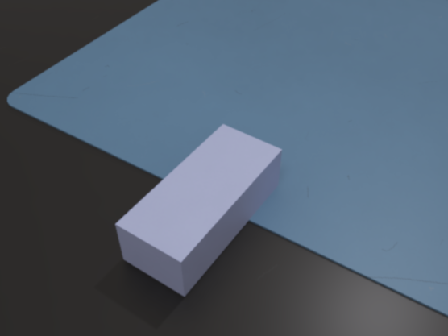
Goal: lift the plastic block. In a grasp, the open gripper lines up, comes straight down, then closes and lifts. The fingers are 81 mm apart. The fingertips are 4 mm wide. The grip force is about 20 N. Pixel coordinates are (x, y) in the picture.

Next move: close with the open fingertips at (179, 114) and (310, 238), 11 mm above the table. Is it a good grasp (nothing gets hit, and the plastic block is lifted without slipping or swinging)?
Yes
